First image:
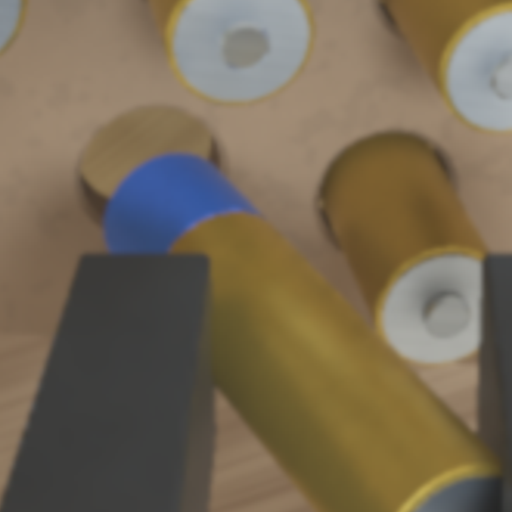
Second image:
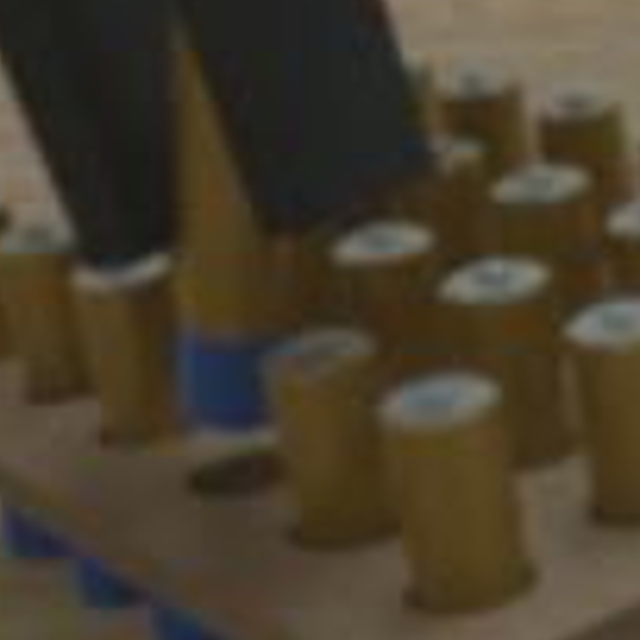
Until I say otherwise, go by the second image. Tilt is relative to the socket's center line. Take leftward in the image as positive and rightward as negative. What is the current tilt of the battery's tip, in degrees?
10°

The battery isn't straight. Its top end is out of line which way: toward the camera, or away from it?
toward

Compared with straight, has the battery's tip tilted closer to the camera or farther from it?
Farther from the camera.

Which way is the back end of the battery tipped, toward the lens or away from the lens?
Toward the lens
